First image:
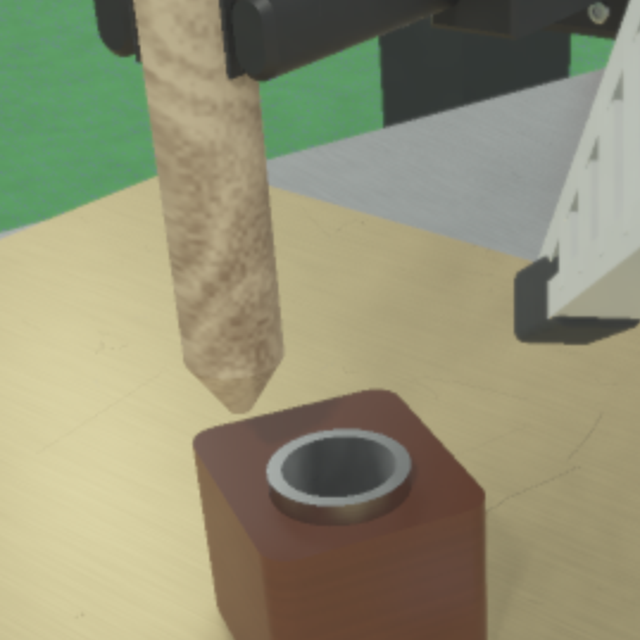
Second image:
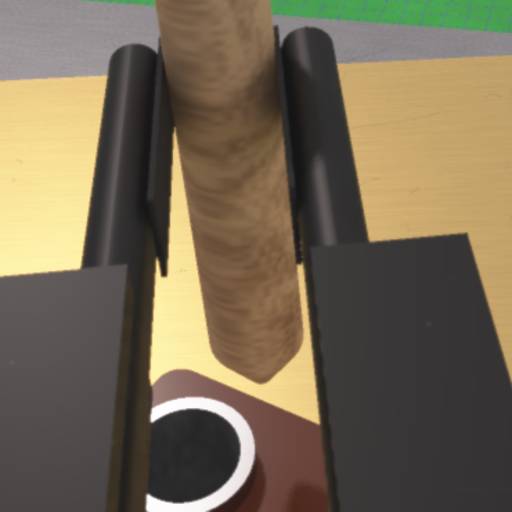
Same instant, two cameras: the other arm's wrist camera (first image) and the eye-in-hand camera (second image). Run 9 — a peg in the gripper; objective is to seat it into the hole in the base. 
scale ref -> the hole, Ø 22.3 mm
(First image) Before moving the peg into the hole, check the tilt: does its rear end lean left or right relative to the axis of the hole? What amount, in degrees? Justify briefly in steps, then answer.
Tip at [240, 408]
50 mm back along its center line: [210, 151]
If it were straight, that would be at [208, 153]
The difference has a component of 2.2 px right
At about 5.94 px/mm, that's 2.2 / 5.94 = 0.4 mm
Its rear end leans asin(0.4 / 50) = 0° that way
Final answer: 0°

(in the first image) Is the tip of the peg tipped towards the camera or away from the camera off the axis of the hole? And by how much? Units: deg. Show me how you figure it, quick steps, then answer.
Tip at [240, 408]
50 mm back along its center line: [210, 151]
If it were straight, that would be at [208, 153]
The difference has a component of 2.2 px away from the camera
At about 2.01 px/mm, that's 2.2 / 2.01 = 1.1 mm
Its rear end leans asin(1.1 / 50) = 1° that way, so its tip points towards the camera
Final answer: 1° towards

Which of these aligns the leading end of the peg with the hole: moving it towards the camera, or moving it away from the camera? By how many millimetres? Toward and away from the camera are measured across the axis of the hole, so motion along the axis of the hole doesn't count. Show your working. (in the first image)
The first image: tip at [240, 408], hole at [339, 465]
The second image: tip at [261, 375], hole at [185, 453]
Let g be the gap along the axis, d the offset away from the first image's camera, and s the offset to the right in the first image
s ≈ -17.5 mm
In the first image it looks 12.3 mm out along the axis: 0.85 g + 0.53 d + 0.02 s = 12.3
In the second image it looks 10.7 mm out along the axis: 0.64 g - 0.67 d - 0.38 s = 10.7
Solving: g = 11.7 mm, d = 5.1 mm
Final answer: 5.1 mm towards
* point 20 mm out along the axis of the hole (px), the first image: [331, 374]
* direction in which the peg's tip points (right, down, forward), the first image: [0.00, 0.84, 0.54]
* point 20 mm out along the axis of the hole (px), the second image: [171, 383]
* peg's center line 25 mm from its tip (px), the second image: [249, 284]
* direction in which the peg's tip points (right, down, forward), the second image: [0.10, 0.87, 0.49]
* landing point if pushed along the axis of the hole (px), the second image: [267, 415]
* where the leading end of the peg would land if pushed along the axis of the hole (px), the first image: [247, 460]

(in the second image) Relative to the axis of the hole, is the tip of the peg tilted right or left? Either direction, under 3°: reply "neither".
neither
